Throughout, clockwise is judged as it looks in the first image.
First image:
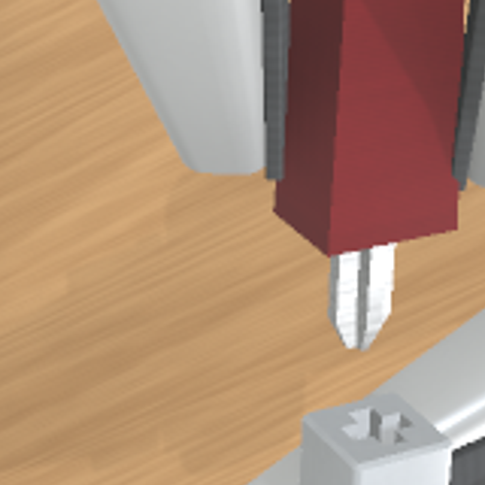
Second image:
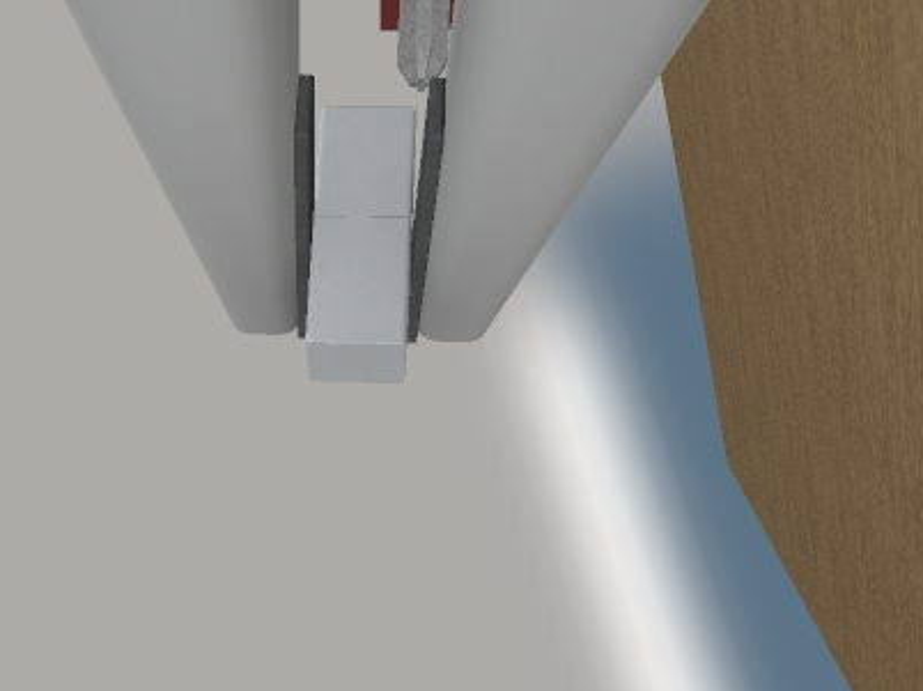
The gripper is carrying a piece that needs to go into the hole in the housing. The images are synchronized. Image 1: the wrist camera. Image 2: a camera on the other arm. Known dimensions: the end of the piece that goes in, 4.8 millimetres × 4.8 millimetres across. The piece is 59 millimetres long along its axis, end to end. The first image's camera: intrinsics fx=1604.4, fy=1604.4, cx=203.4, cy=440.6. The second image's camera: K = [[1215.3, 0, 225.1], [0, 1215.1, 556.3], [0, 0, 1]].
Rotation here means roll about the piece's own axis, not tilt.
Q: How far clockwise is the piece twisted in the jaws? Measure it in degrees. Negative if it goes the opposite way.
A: -31.4
